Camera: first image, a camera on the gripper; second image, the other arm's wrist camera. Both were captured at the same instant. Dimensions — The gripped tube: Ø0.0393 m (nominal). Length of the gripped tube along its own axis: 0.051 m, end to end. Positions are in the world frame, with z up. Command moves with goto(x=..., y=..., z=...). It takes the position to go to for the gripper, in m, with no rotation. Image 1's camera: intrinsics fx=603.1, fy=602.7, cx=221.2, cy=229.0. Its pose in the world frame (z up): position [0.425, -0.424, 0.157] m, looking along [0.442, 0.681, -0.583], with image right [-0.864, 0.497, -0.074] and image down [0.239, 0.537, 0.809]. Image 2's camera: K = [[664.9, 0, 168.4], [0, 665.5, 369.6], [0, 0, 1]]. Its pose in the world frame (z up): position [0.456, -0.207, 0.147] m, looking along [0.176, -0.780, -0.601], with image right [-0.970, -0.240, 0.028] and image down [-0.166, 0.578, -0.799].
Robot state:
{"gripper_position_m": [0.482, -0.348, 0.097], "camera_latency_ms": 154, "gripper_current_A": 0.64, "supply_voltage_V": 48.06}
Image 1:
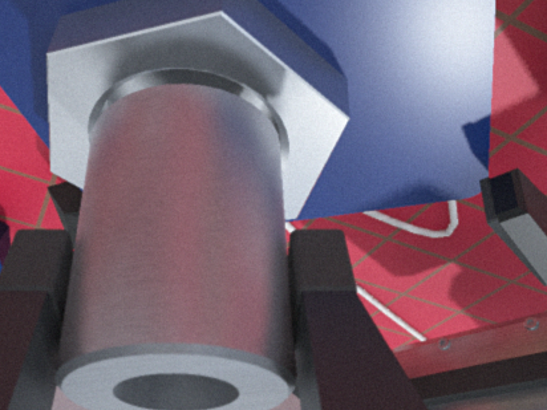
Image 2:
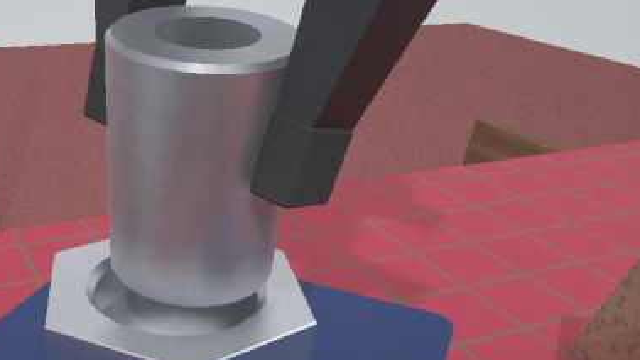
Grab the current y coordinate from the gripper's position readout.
-0.348 m

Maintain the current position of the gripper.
goto(x=0.482, y=-0.348, z=0.097)

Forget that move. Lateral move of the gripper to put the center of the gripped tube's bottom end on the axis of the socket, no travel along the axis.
goto(x=0.485, y=-0.344, z=0.097)
